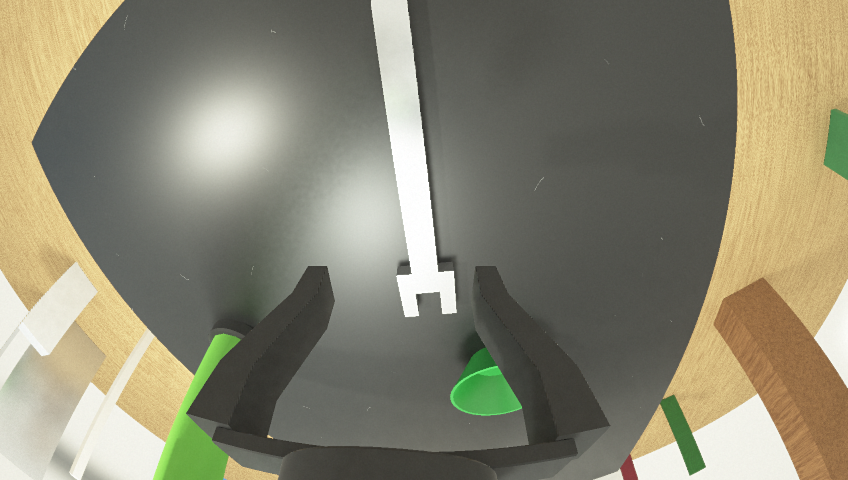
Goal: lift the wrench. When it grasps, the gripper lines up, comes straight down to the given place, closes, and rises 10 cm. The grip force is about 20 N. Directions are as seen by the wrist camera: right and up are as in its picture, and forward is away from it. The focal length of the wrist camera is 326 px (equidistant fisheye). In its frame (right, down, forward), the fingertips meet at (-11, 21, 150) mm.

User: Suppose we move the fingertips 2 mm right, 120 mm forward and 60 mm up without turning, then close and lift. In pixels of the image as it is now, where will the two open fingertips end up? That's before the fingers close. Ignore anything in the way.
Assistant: (374, 194) and (454, 193)

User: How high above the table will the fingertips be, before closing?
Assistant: 9 mm

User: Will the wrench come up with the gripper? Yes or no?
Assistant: Yes
